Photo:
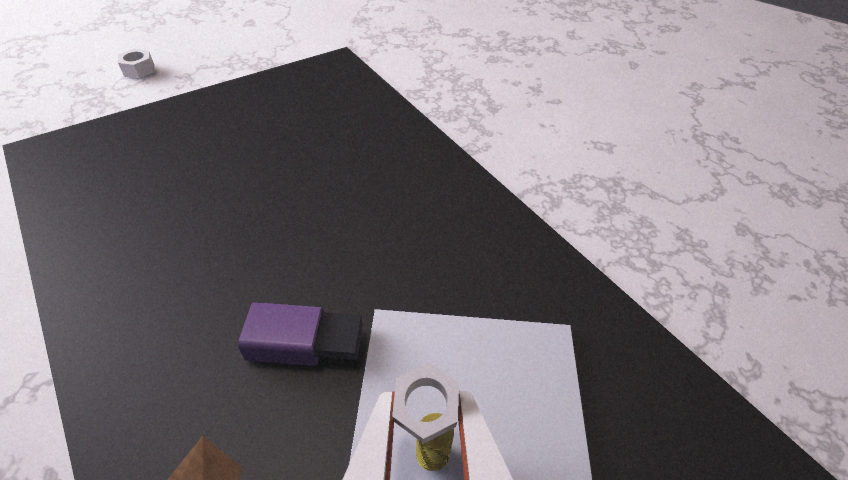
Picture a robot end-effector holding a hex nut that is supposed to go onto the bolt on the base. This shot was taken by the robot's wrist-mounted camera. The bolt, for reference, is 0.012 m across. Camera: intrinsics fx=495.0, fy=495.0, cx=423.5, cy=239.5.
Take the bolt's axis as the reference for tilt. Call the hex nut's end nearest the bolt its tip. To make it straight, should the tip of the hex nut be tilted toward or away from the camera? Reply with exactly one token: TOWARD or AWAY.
TOWARD

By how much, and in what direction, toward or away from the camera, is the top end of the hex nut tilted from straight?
12° toward the camera

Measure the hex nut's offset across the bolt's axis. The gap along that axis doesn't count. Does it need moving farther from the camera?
No.

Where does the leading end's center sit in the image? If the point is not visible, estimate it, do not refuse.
(426, 406)

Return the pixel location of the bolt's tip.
(435, 430)

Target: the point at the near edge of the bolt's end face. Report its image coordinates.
(433, 448)

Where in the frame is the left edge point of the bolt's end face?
(418, 427)

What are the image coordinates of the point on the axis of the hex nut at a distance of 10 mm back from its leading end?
(426, 399)

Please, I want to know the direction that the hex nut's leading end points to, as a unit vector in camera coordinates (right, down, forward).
[0.01, 0.50, 0.87]

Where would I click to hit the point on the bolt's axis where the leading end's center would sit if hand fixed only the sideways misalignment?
(436, 423)

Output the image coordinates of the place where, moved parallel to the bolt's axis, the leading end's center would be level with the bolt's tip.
(425, 413)

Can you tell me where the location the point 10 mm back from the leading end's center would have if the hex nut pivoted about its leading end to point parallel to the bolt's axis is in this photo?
(427, 392)

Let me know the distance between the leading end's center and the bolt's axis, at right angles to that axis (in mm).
6 mm
